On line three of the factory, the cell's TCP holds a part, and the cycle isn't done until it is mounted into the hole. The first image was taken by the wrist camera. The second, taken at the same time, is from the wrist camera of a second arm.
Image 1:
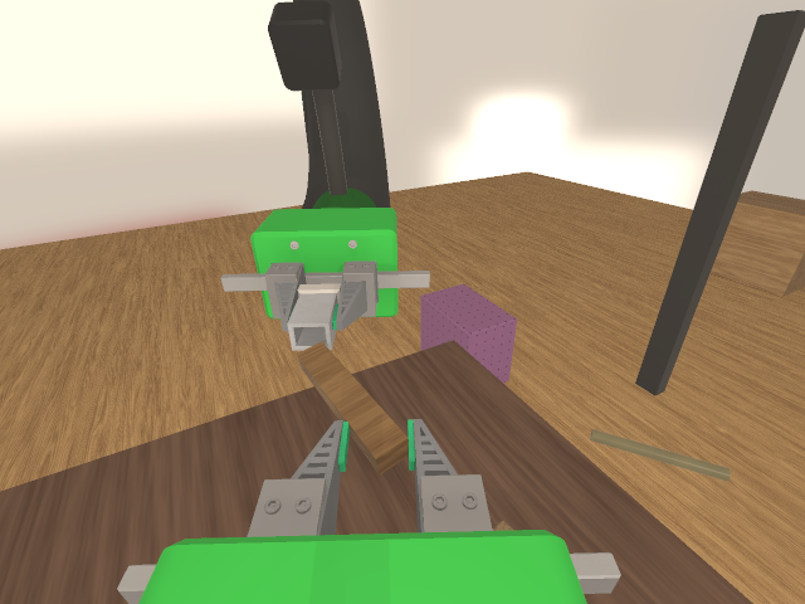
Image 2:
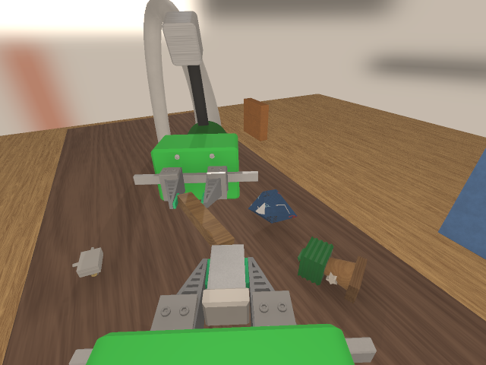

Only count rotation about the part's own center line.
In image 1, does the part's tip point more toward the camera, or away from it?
away
